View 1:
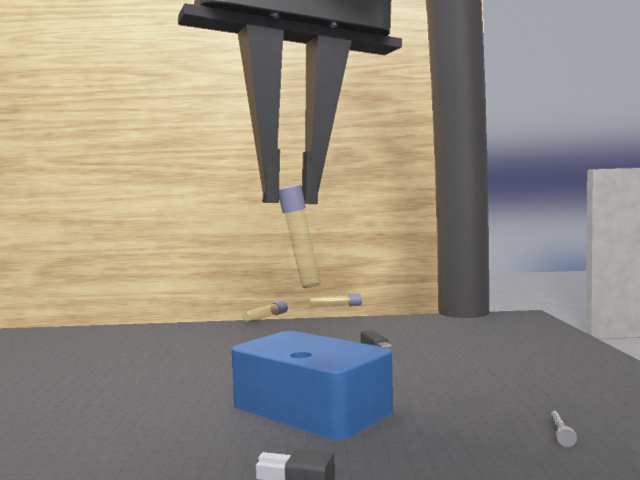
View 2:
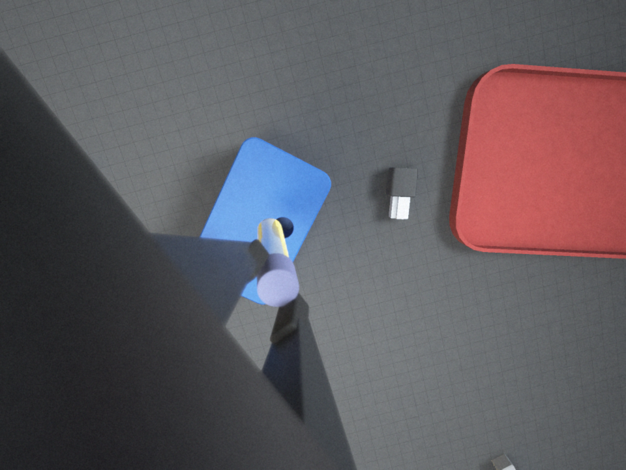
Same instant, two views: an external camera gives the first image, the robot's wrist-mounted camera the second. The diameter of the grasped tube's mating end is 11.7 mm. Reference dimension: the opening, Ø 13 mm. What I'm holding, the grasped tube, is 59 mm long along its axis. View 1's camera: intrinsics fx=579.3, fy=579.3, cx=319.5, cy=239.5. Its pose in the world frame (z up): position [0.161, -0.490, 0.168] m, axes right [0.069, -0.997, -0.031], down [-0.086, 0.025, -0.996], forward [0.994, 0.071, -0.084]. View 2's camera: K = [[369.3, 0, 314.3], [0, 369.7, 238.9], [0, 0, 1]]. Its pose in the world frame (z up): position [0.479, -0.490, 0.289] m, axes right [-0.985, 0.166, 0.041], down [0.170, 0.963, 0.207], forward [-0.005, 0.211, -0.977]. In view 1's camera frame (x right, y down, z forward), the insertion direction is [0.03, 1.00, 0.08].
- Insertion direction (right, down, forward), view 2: [-0.04, -0.21, 0.98]
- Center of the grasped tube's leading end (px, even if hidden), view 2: (269, 229)
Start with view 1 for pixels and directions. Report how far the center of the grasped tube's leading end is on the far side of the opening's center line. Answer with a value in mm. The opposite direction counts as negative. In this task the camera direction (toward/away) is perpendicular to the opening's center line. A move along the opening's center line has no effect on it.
2.5
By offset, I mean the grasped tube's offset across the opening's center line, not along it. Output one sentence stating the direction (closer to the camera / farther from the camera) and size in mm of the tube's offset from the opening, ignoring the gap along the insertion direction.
The tube is 2.5 mm farther from the camera.
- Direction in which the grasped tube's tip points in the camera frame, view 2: [-0.16, -0.36, 0.92]
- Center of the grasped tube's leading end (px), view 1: (311, 285)
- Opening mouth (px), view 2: (282, 227)
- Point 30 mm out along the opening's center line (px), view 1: (299, 305)
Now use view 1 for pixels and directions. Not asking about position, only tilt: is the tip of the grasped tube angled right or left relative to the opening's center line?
Right
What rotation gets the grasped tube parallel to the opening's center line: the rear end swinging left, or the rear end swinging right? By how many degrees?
Right, 11 deg
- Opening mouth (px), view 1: (300, 355)
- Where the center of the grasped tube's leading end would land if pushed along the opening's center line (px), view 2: (275, 216)
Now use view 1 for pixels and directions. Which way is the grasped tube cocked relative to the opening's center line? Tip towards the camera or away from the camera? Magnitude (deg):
Away, 4 deg
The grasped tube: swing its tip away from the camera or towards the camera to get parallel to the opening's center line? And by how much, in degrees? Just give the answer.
Towards, 4 deg
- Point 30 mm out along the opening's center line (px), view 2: (280, 238)
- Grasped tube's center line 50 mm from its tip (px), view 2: (276, 275)
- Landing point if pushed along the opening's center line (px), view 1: (313, 353)
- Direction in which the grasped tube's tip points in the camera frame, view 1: [0.22, 0.96, 0.16]
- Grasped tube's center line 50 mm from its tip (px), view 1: (292, 202)
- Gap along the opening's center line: 41.0 mm
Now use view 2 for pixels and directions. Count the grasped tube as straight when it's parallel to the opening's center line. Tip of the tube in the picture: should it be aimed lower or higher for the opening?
lower
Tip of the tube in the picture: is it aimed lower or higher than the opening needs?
higher
